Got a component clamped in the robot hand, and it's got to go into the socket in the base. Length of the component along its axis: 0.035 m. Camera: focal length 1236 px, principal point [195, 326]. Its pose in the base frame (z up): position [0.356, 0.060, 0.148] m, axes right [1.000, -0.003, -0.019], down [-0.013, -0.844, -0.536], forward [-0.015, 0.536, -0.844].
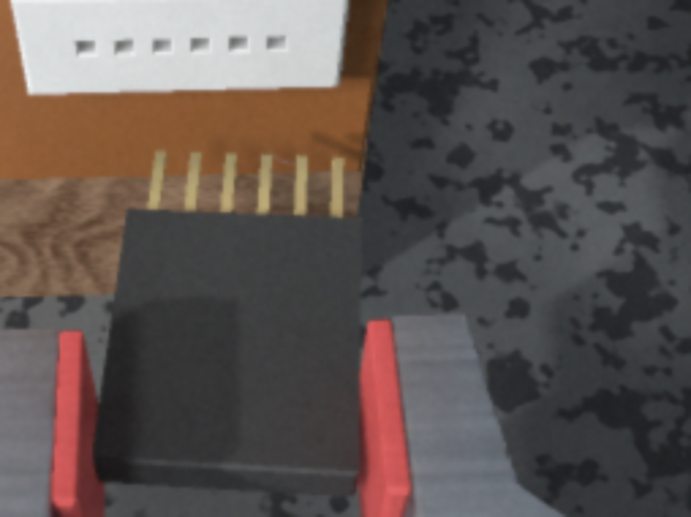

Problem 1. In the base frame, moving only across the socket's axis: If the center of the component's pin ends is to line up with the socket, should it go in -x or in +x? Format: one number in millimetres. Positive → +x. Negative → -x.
-6

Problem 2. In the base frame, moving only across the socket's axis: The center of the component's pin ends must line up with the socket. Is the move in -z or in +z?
+z

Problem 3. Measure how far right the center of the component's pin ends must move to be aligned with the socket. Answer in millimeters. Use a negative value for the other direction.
-6

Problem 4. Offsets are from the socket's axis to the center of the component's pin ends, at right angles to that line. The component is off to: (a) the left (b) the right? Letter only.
b

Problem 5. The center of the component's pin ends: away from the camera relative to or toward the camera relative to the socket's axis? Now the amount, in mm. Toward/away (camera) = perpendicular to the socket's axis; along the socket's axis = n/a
away, 13 mm

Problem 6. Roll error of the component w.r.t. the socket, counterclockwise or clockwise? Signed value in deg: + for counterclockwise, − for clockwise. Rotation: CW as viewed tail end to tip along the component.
1.1

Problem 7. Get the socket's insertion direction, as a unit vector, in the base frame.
[-0.01, 1.00, 0.00]

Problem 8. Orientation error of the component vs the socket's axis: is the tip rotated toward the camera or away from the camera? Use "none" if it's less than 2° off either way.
none

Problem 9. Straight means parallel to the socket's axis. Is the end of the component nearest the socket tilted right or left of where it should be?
right

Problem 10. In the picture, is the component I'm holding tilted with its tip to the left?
No

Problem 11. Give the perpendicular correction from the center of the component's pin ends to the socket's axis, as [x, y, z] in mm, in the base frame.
[-6.2, -0.1, 12.5]

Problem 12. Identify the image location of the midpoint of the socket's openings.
[182, 46]

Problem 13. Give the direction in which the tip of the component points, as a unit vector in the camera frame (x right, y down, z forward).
[0.08, -0.83, 0.55]

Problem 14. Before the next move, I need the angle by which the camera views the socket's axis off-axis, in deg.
44.8°

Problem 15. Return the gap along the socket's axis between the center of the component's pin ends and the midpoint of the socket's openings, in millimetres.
3 mm

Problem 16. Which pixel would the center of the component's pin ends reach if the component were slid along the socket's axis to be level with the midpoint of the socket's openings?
[247, 135]

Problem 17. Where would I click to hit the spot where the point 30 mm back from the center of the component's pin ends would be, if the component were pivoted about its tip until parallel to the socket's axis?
[262, 426]
